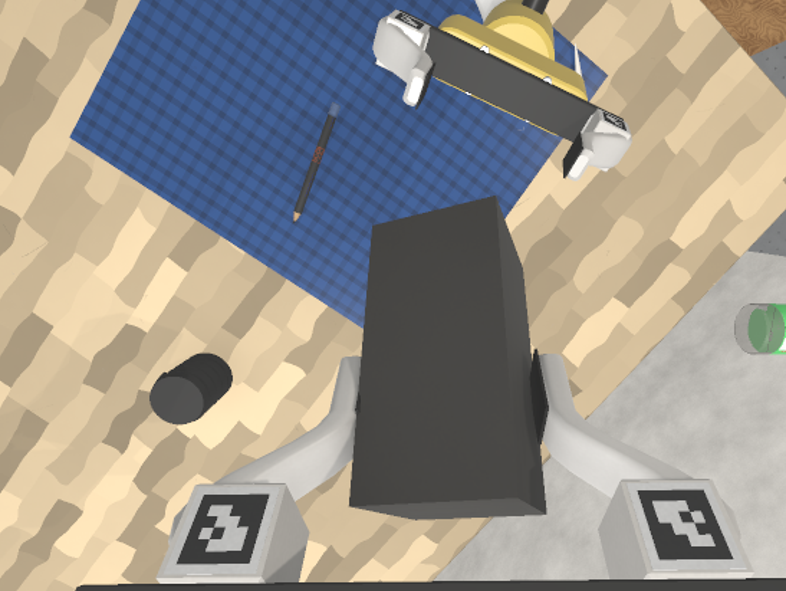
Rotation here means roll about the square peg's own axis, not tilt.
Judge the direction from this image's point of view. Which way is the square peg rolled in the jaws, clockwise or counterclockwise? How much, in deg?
counterclockwise, 18.7 degrees
